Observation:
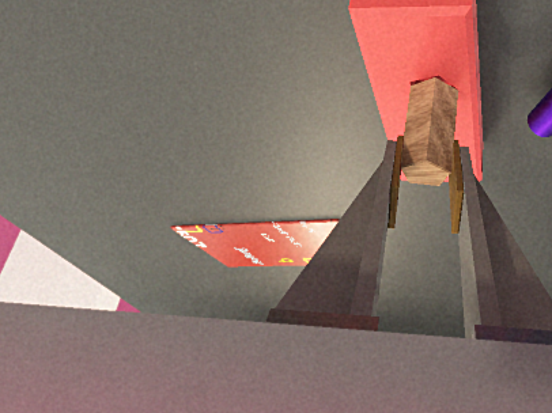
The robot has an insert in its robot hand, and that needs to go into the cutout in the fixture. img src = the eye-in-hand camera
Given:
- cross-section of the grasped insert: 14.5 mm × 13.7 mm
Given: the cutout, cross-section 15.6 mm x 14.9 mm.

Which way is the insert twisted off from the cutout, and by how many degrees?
Counterclockwise, 10°

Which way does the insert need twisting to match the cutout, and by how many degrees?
Clockwise, 10°

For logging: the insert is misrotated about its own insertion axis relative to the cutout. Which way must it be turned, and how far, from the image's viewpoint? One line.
clockwise 10 degrees

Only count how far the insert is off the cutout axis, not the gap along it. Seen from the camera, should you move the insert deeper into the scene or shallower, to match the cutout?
Deeper
